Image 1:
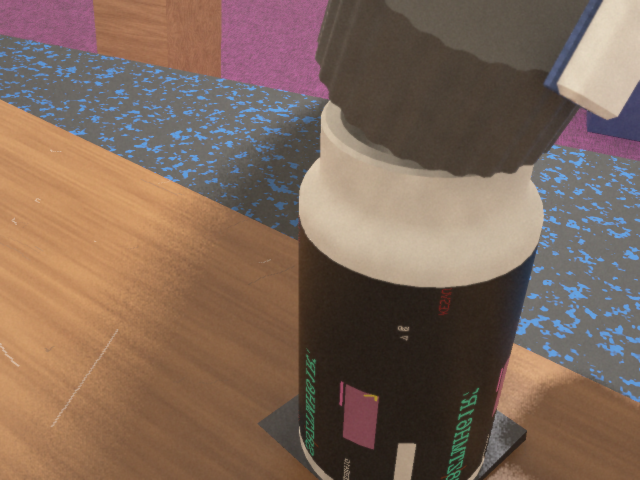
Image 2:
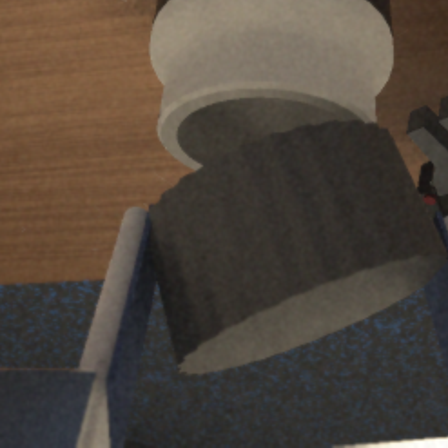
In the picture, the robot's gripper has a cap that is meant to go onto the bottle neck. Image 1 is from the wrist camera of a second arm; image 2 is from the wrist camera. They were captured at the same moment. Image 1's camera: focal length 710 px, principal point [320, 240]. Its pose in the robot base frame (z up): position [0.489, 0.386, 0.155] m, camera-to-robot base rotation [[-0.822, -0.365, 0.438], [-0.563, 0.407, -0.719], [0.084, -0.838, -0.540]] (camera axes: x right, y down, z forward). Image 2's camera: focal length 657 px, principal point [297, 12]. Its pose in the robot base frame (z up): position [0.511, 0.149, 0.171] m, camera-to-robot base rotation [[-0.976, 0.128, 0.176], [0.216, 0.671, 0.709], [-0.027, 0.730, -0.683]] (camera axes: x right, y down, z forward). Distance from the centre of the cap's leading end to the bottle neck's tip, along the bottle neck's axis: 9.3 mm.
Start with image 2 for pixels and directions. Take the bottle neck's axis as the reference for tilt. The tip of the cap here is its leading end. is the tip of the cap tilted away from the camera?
no
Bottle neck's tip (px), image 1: [429, 117]
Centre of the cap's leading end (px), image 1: [440, 77]
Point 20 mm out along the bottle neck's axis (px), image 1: [441, 20]
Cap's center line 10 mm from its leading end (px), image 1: [460, 37]
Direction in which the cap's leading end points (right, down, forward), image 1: [-0.23, 0.57, 0.79]
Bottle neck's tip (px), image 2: [267, 143]
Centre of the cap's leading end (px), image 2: [274, 188]
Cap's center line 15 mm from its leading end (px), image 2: [300, 264]
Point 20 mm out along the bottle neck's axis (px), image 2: [261, 242]
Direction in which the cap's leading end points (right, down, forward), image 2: [-0.34, -0.77, 0.53]
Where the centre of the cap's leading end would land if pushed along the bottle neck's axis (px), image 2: [276, 144]
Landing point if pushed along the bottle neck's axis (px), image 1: [435, 121]
